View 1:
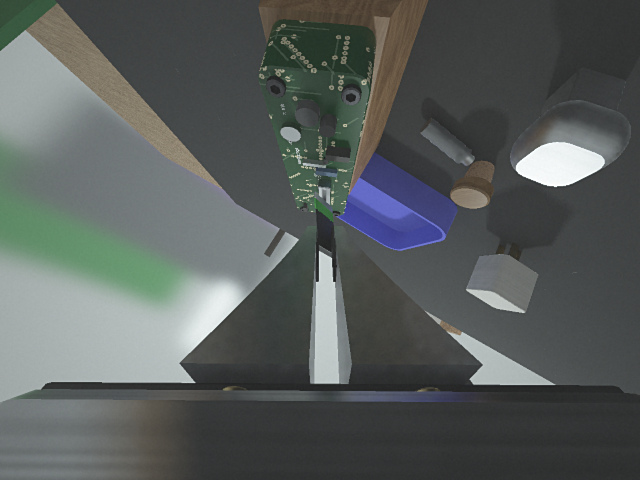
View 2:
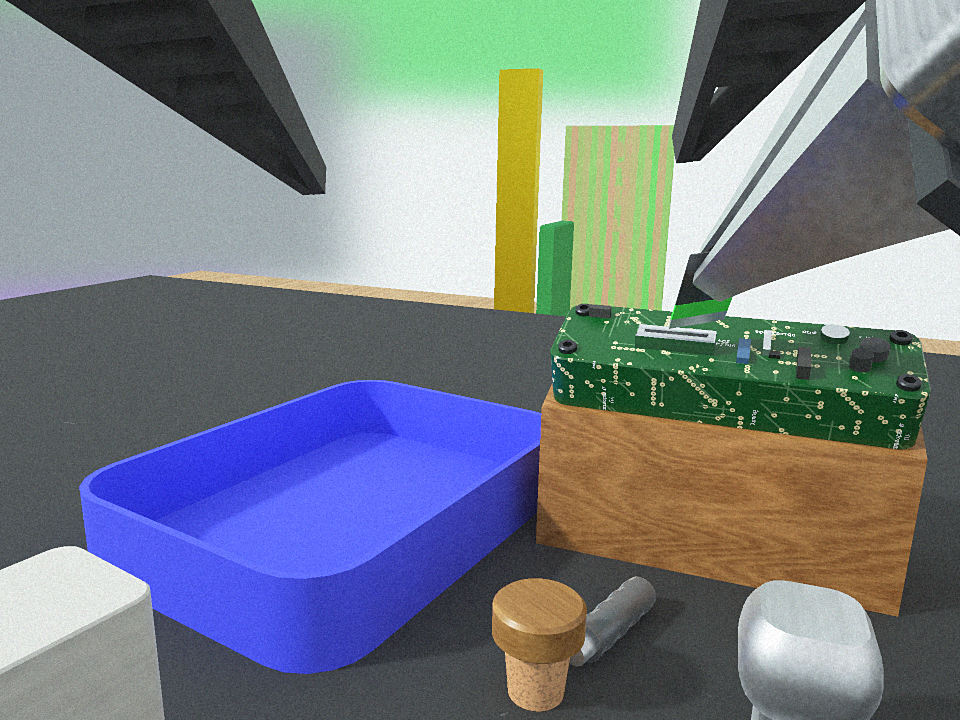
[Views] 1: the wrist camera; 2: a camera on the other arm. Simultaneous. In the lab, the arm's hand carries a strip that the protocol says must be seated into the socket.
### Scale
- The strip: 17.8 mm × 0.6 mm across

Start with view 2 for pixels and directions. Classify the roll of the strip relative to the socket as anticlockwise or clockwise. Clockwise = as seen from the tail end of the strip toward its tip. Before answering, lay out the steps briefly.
Across its tip, its midline runs from [668, 328] to [723, 319]
Matched to the socket, that would run from [667, 316] to [725, 330]
So it's rolled about 31° anticlockwise
So: anticlockwise
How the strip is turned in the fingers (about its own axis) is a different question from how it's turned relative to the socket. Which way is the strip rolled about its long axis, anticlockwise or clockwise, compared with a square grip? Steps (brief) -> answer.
Across its tip, its midline runs from [668, 328] to [723, 319]
Square in the fingers, that would run from [667, 316] to [725, 330]
So it's rolled about 32° anticlockwise
So: anticlockwise
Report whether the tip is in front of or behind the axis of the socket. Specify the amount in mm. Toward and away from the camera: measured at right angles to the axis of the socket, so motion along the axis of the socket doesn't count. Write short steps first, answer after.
View 2: tip at [696, 323], socket at [675, 332]
View 1: tip at [323, 199], socket at [324, 197]
Let g be the gap along the axis, d the offset away from view 2's camera, and s the offset to the right in view 2
s ≈ 5.8 mm
In view 2 it looks 2.9 mm out along the axis: 0.84 g + 0.55 d - 0.01 s = 2.9
In view 1 it looks -0.2 mm across the axis (right is positive): -0.99 d - 0.17 s = -0.2
Solving: g = 4.0 mm, d = -0.8 mm
So: in front, 0.8 mm
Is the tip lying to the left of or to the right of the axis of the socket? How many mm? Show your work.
Tip at [696, 323], socket at [675, 332]
Gap along the axis ≈ 4.0 mm
Pushed straight in, it lands at [695, 334]
Its miss has a component of 19.9 px to the right
Scale that way ≈ 3.39 px/mm
Offset = 19.9 / 3.39 = 5.9 mm
So: right, 5.9 mm
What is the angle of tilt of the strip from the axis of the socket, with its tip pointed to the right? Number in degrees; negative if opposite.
-10
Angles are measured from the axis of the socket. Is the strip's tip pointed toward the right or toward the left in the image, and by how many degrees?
Toward the left, 10°
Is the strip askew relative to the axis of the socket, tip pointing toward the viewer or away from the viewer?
away
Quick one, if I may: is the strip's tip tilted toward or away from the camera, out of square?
Away
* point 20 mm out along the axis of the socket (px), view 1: [318, 231]
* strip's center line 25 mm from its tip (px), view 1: [327, 242]
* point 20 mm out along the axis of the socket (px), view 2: [678, 275]
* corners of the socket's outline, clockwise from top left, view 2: [645, 327], [708, 333], [707, 337], [644, 331]
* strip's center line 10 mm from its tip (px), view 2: [704, 300]
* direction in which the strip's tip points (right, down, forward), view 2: [0.00, 0.64, 0.77]
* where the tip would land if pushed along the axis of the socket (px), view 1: [324, 193]
